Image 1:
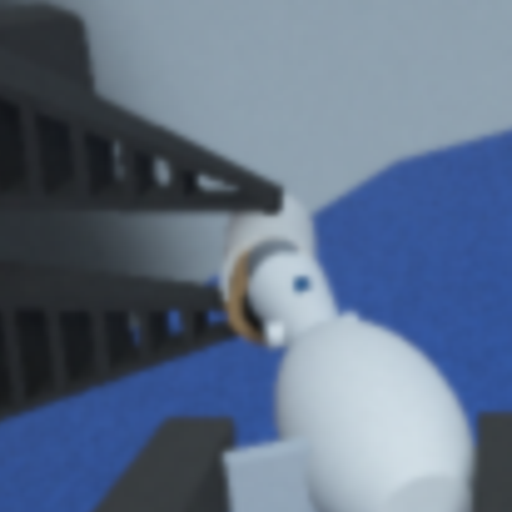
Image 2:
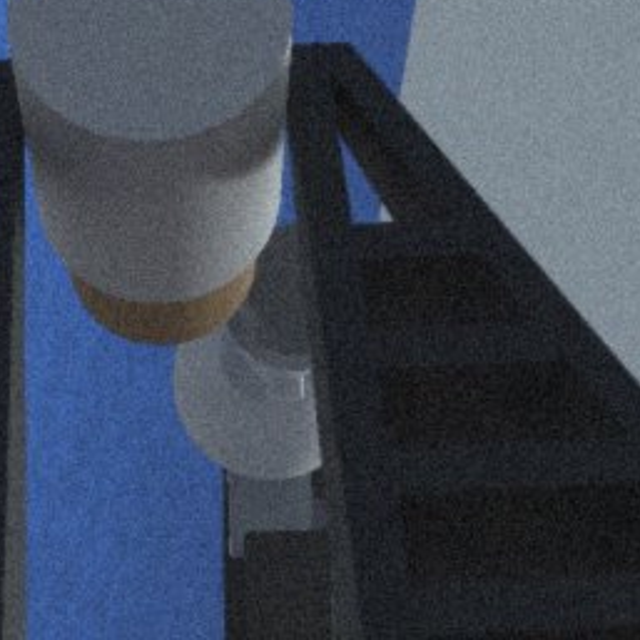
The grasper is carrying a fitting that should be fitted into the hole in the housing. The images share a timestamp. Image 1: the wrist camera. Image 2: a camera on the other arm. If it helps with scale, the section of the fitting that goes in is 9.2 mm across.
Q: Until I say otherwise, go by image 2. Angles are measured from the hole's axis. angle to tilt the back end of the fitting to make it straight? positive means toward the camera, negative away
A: +12°
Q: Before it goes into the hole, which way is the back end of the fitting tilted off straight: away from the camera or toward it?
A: The back end is tilted 12° away from the camera.
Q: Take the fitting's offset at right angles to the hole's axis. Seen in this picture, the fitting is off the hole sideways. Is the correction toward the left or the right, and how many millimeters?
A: Toward the left, 10.8 mm
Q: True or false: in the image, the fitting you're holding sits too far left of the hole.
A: False
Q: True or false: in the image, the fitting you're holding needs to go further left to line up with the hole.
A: True
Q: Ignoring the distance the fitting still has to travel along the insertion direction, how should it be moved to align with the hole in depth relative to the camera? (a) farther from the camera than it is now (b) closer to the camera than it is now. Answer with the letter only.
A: b
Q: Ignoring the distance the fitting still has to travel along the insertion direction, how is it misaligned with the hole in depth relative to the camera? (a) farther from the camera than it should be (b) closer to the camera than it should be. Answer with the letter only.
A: a
